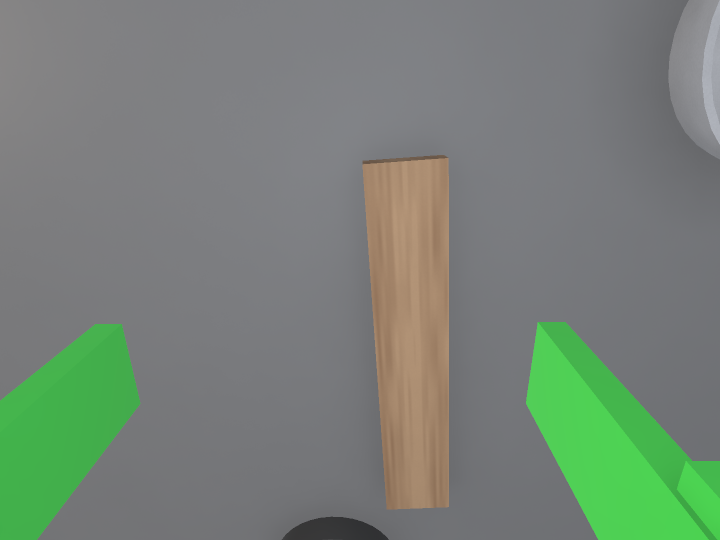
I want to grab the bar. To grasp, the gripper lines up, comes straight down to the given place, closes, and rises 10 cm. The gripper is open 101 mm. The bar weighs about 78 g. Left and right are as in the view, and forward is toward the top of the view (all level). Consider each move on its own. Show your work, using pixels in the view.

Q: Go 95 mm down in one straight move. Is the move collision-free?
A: Path of the gripper's tip: (329, 364) to (346, 248)
Height above the table: 131 mm to 36 mm
Nothing is in the way.
Answer: Yes.

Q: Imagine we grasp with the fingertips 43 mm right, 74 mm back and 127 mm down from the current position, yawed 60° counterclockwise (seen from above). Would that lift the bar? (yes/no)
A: Open fingertips: (380, 412) and (473, 282)
Their height above the table: 4 mm
Way in: a finger hits the bar at (381, 433).
Answer: no

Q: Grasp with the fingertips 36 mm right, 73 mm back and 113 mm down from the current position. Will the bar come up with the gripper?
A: Open fingertips: (323, 363) and (506, 363)
Their height above the table: 18 mm
Way in: clear.
Between the pads: nothing. They close 4 mm short of it.
Answer: No

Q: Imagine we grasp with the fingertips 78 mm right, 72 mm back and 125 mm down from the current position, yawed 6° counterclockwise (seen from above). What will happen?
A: Open fingertips: (397, 359) and (574, 343)
Their height above the table: 7 mm
Way in: a finger hits the bar at (384, 350).
Answer: A finger hits the bar on the way in.
